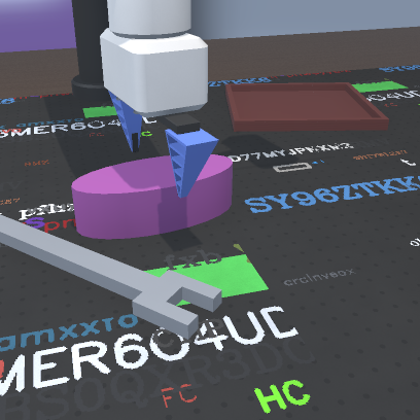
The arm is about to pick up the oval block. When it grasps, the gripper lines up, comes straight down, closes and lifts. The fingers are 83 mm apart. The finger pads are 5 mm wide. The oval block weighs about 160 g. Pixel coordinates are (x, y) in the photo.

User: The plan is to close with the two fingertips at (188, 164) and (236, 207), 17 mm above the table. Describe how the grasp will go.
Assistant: It's held firmly, and lifts cleanly.
